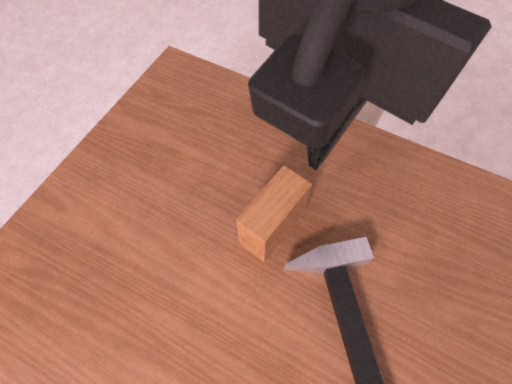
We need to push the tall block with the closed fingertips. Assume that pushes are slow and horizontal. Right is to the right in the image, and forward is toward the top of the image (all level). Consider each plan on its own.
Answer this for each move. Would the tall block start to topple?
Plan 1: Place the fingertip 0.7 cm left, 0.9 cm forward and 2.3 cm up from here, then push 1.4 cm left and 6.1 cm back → No
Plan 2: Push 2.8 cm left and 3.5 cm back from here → No
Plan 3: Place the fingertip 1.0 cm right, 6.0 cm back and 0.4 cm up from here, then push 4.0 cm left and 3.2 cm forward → No
